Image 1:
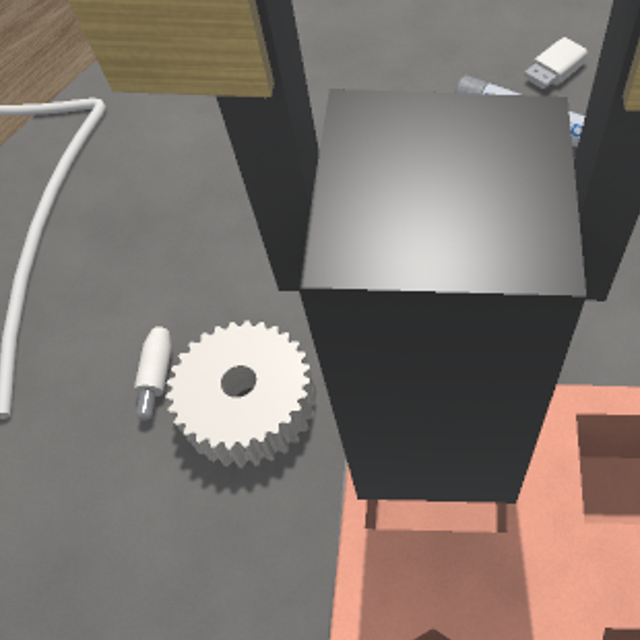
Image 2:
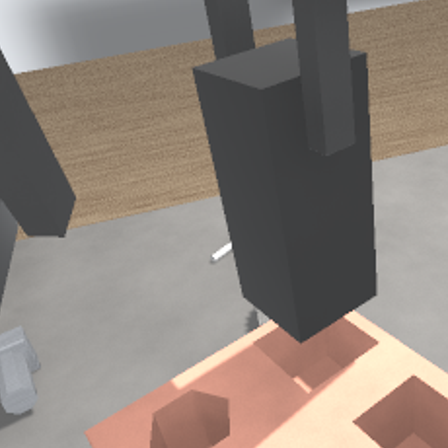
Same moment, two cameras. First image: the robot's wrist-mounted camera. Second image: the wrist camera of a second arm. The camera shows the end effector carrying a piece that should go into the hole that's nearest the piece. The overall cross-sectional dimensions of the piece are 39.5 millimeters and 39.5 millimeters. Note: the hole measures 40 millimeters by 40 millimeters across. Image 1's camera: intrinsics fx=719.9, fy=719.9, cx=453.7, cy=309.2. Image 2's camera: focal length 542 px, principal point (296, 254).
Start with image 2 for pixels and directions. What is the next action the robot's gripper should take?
It's lined up and straight, so push it straight in.
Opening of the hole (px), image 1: (438, 462)
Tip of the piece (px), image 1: (439, 427)
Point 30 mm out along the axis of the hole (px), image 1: (439, 421)
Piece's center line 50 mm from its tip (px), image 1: (442, 331)
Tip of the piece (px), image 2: (308, 295)
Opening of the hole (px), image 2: (315, 342)
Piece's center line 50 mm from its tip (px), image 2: (294, 188)
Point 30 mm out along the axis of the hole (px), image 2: (307, 289)
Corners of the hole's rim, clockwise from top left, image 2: (252, 342), (320, 300), (380, 342), (308, 393)
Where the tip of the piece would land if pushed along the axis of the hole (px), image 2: (315, 342)
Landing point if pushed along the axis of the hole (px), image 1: (438, 462)
